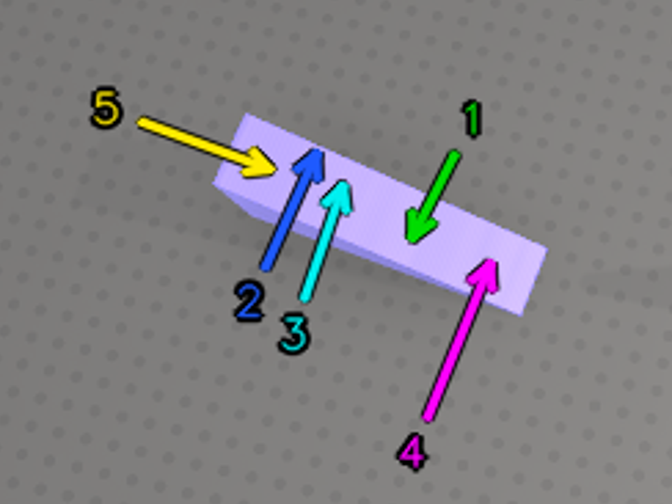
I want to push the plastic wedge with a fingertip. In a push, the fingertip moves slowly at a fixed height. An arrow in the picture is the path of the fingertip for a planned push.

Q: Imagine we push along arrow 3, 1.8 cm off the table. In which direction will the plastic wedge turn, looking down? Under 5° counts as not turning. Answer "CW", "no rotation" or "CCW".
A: CW
